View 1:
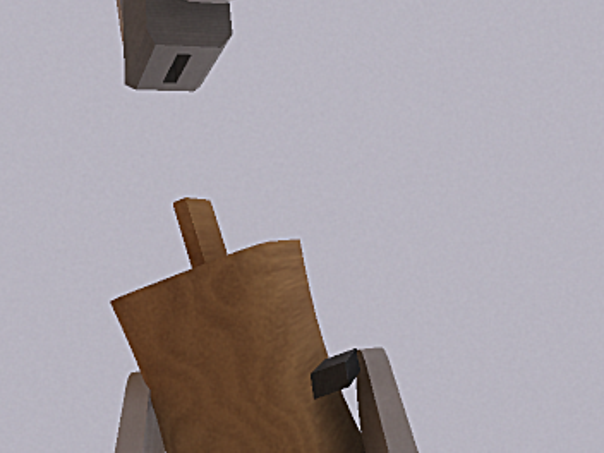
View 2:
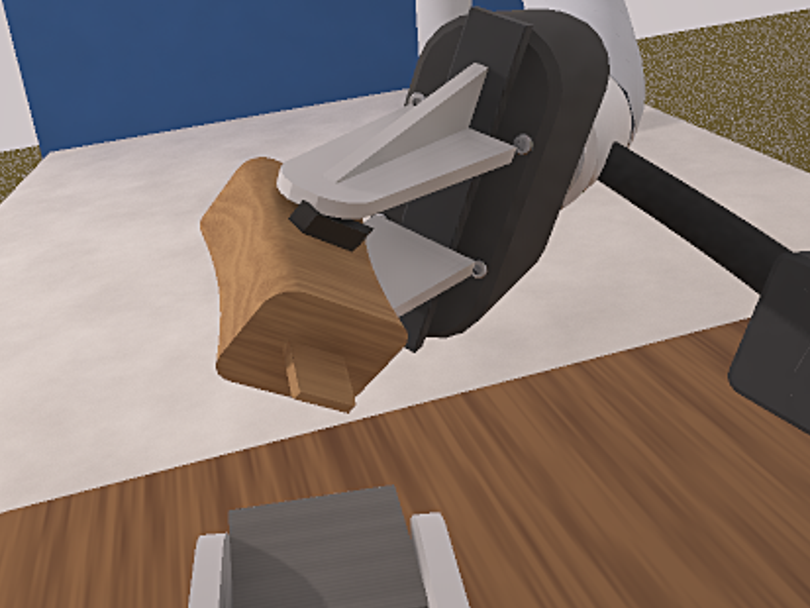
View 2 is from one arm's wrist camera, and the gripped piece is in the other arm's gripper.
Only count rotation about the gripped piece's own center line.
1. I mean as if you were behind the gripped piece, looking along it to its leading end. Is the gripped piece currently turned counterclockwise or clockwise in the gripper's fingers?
Counterclockwise
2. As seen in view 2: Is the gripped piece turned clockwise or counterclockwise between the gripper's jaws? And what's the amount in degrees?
Clockwise, 16°
